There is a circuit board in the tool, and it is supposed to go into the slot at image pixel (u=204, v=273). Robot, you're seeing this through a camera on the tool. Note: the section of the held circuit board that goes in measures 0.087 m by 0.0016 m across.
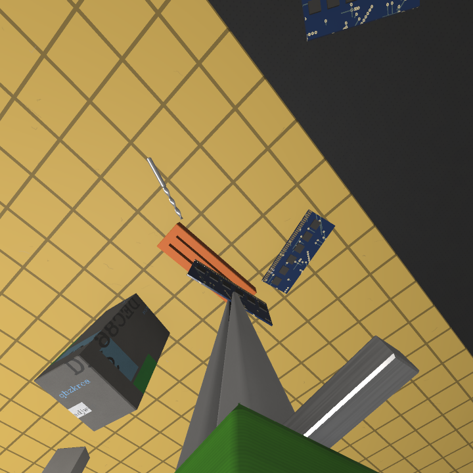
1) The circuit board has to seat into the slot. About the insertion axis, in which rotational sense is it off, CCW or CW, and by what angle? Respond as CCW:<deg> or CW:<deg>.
CCW:8

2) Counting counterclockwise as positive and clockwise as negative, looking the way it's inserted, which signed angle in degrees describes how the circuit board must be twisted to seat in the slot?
-8°

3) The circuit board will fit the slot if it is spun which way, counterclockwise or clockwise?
clockwise

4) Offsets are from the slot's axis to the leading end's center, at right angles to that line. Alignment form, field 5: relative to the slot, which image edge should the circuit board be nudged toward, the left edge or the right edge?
Left edge

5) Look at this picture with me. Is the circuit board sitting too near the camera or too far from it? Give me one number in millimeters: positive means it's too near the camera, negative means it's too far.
-5.7 mm

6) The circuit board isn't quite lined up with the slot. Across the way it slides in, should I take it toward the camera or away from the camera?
toward

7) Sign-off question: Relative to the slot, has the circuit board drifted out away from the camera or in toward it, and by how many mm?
Out away from the camera, 5.7 mm
